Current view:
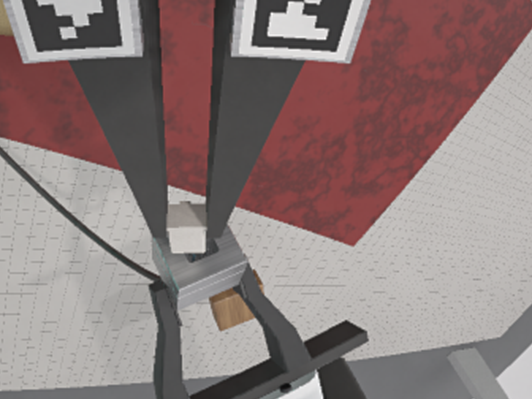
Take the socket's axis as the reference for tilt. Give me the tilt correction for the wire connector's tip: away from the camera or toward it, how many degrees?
Away from the camera, 3.8°

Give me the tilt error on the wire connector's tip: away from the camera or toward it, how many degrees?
Toward the camera, 3.8°

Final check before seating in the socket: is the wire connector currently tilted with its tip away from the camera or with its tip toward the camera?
It is tilted with its tip 3.8° toward the camera.

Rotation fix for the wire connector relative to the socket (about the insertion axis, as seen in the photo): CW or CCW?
CCW

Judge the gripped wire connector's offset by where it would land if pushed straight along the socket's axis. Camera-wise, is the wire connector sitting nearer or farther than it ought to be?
nearer

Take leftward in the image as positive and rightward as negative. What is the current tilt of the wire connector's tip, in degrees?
-6.4°

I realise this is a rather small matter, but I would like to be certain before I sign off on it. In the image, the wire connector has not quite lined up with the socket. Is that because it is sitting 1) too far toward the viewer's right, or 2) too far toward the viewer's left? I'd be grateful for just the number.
2
